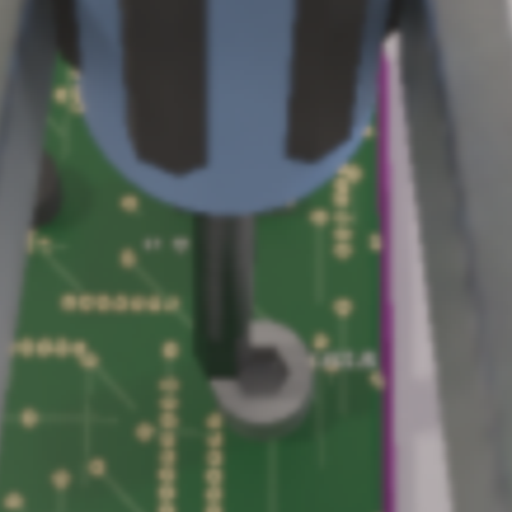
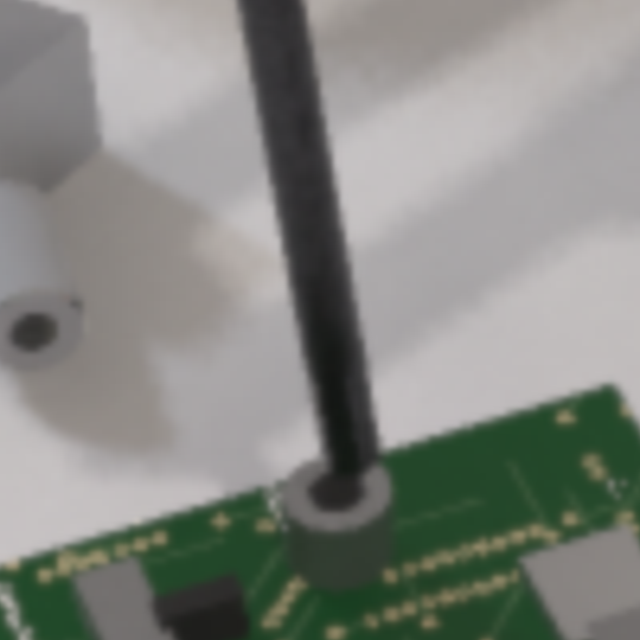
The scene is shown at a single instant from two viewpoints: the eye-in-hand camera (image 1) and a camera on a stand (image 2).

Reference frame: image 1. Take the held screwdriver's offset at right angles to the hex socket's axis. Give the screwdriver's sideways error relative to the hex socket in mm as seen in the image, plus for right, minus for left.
-3 mm
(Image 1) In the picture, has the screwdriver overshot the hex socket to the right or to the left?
It has overshot to the left.
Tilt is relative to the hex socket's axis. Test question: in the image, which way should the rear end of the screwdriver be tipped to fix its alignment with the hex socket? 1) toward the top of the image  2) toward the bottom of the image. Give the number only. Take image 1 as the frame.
2
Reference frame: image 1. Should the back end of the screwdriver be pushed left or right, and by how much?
Left, 2°
